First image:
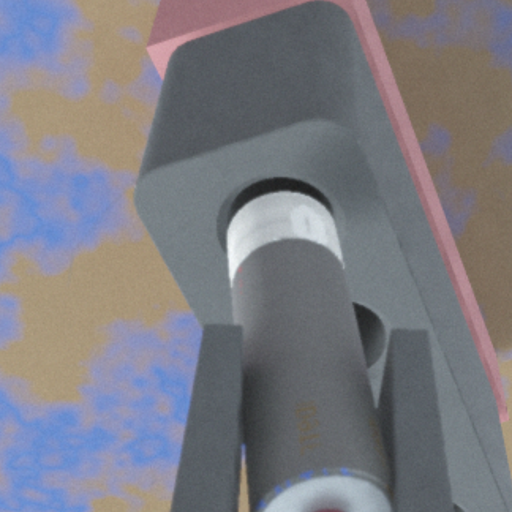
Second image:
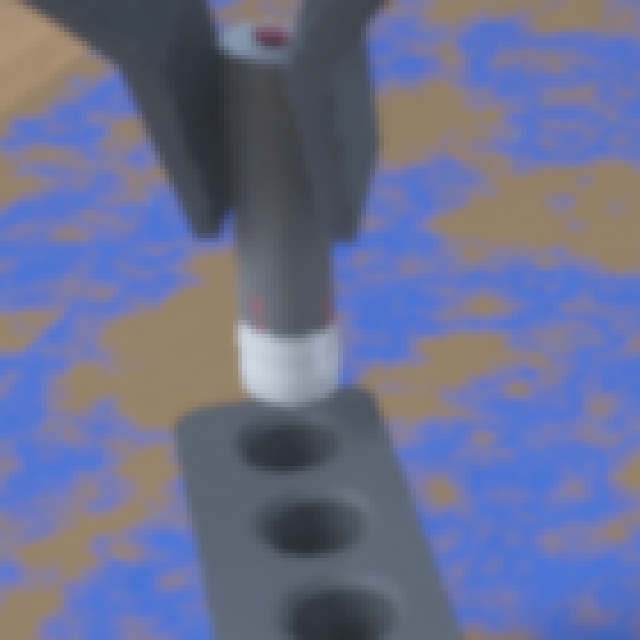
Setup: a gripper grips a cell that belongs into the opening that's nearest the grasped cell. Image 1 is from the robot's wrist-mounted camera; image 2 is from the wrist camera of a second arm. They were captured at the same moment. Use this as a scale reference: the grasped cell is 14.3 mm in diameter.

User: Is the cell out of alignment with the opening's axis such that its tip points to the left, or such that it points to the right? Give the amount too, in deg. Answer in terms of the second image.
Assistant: 5.8° left
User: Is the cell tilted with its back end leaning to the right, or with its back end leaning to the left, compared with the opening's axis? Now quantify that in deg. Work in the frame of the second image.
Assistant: 5.8° right
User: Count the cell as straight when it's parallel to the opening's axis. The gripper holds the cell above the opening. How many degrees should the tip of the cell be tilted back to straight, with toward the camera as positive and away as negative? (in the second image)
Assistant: +2.3°
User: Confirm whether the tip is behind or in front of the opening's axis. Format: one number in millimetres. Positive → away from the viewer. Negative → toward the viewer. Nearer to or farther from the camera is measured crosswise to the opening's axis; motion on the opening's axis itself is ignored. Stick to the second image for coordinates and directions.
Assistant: 4
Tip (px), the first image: (282, 236)
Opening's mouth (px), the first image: (281, 228)
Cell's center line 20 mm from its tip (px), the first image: (296, 330)
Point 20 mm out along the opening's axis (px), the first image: (277, 315)
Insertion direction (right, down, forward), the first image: [-0.10, -0.55, 0.83]
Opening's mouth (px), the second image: (291, 440)
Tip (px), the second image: (291, 380)
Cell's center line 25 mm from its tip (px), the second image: (282, 223)
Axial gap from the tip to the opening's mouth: 8 mm
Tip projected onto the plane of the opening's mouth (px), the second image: (299, 426)
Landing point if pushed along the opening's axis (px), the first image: (283, 204)
